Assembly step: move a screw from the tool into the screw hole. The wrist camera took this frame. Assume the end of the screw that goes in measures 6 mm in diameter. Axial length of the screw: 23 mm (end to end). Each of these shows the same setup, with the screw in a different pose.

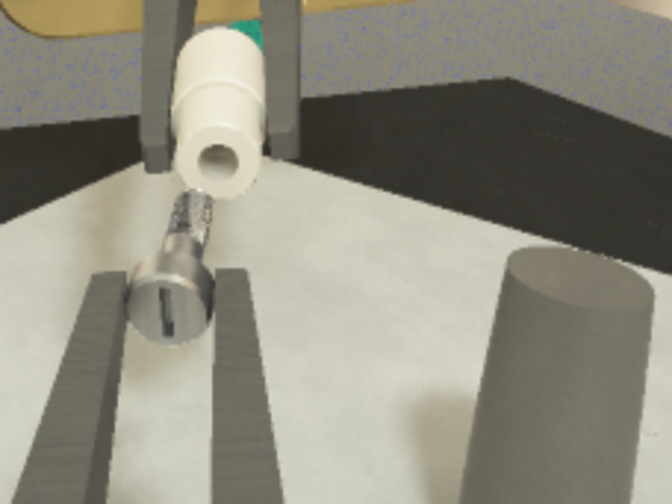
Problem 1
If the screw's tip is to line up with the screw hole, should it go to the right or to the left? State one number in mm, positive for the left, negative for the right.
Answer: -3.1

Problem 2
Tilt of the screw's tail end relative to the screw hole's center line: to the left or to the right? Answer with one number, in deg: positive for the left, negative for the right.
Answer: 7

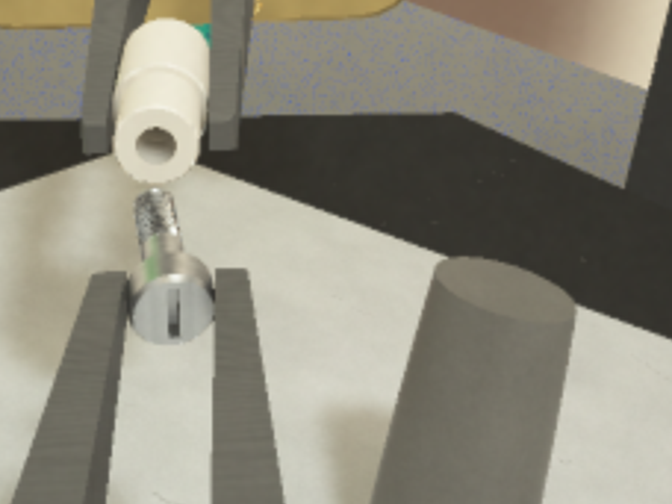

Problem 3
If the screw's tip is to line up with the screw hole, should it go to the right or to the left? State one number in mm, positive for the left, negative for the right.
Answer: 0.7

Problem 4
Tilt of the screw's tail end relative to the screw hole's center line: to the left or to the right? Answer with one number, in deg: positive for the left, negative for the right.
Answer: -10

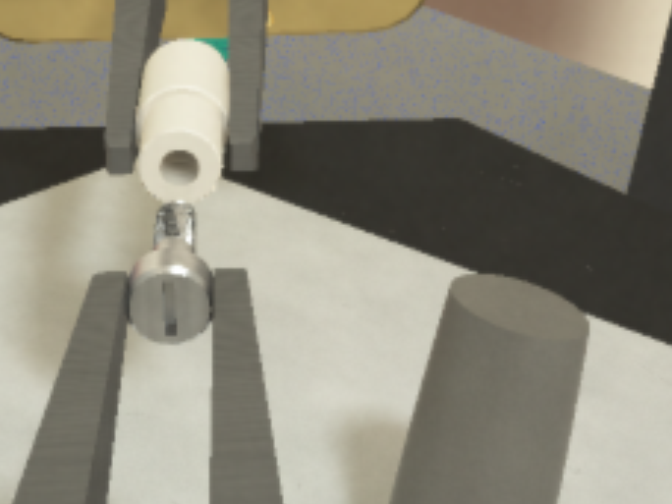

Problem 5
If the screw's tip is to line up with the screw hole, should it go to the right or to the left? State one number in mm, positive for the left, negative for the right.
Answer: 0.1

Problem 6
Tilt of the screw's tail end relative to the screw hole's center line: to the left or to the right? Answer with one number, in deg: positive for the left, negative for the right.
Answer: 0

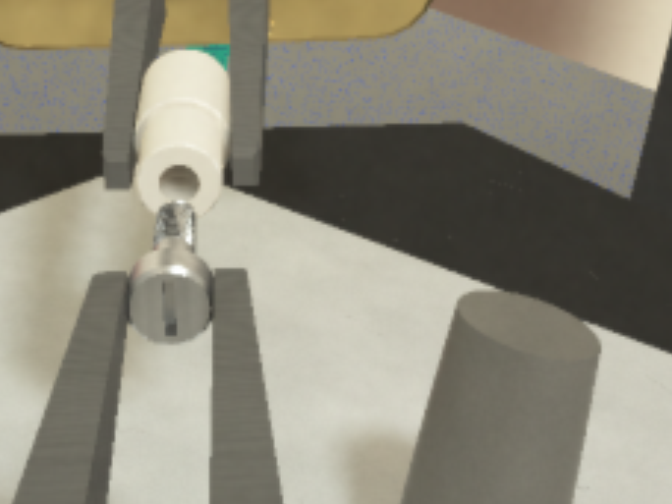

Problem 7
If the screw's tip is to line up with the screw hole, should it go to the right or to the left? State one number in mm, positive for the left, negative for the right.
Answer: 0.0

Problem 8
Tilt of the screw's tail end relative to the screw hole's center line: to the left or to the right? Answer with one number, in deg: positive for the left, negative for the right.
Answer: 0

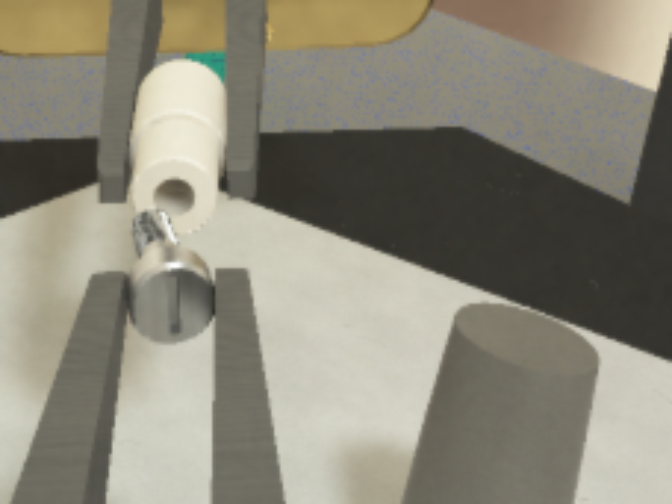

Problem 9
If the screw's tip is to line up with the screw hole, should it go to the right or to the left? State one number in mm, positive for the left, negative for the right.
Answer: -3.0

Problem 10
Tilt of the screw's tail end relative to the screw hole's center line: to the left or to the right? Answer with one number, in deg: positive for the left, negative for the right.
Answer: -10

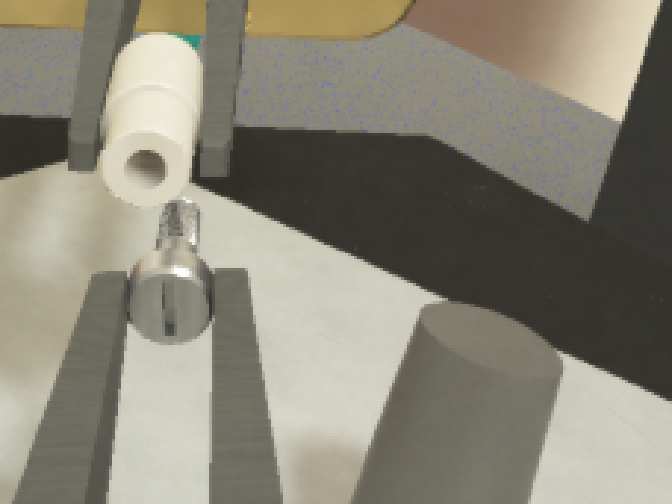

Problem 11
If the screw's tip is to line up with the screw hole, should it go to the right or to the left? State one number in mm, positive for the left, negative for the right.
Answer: 5.9

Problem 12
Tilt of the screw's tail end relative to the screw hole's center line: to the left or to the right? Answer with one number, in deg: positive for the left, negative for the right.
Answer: 2

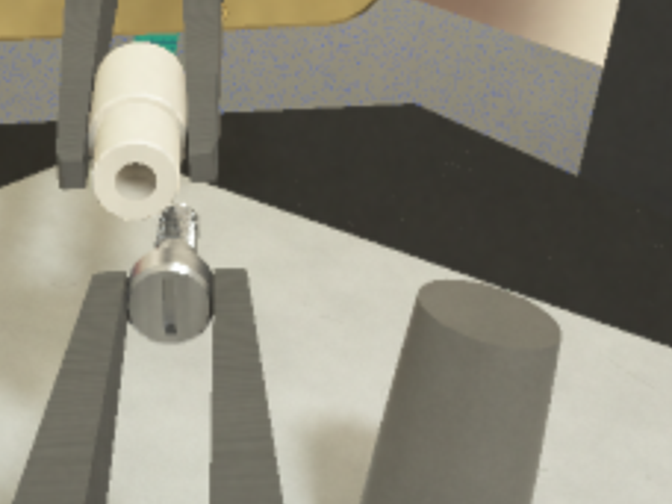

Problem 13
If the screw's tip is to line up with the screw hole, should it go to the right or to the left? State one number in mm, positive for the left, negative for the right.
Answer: 6.5

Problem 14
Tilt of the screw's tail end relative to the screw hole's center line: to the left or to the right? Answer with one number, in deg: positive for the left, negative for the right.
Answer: 4

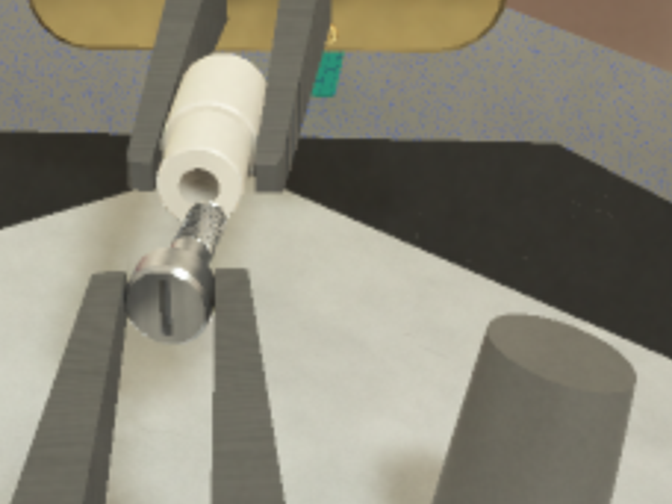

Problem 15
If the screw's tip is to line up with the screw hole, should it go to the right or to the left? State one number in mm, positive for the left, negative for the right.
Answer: 2.3

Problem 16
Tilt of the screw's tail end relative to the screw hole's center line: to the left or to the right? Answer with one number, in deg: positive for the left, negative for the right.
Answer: 6
